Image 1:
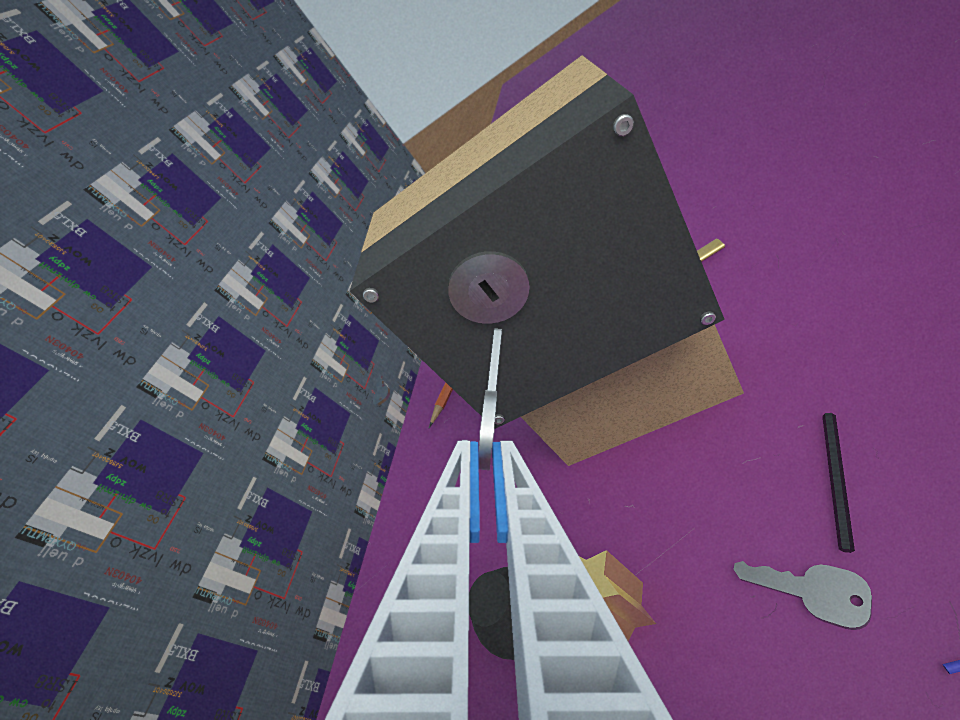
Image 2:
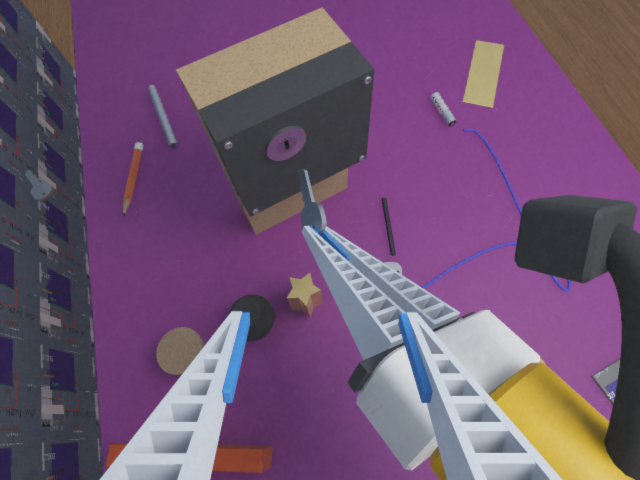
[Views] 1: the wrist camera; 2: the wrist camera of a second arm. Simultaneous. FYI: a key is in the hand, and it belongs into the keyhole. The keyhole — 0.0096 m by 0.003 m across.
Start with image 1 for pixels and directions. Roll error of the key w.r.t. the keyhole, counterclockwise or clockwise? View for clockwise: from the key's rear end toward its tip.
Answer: Clockwise

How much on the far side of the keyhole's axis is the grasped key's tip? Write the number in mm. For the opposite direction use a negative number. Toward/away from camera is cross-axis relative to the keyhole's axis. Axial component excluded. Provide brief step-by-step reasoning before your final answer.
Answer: Image 1: tip at (498, 331), keyhole at (488, 291)
Image 2: tip at (300, 169), keyhole at (286, 145)
Let g be the gap along the axis, d the offset away from image 1's camera, and s the offset to the right in image 1
s ≈ 1.6 mm
In image 1 it looks 13.4 mm out along the axis: 0.54 g + 0.84 d - 0.01 s = 13.4
In image 2 it looks 18.0 mm out along the axis: 0.81 g + 0.43 d + 0.39 s = 18.0
Solving: g = 19.7 mm, d = 3.3 mm
Answer: 3.3

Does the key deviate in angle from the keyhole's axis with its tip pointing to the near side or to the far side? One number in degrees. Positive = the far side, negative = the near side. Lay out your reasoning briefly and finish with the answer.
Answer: If it were straight, the key would be seen about 38° from end-on
It's seen about 54° from end-on
Its rear end leans 54 - 38 = 16° to the far side, so its tip points to the near side
Answer: -16

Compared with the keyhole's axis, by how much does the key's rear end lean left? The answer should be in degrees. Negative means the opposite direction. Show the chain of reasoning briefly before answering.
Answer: Tip at (498, 331)
30 mm back along its center line: (489, 412)
If it were straight, that would be at (505, 396)
The difference has a component of 18.3 px left
At about 3.45 px/mm, that's 18.3 / 3.45 = 5.3 mm
Its rear end leans asin(5.3 / 30) = 10° that way, so its tip points right
Answer: 10
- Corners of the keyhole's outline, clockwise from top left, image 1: (477, 283), (484, 279), (499, 297), (492, 302)
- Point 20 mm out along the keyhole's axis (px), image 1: (492, 324)
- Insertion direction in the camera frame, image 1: [-0.04, -0.66, 0.75]
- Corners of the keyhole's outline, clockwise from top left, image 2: (283, 141), (288, 139), (289, 148), (285, 150)
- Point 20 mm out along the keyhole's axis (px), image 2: (300, 166)
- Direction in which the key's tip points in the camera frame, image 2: [-0.23, -0.94, 0.27]
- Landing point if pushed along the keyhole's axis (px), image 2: (287, 148)
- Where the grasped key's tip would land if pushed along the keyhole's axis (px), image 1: (494, 298)
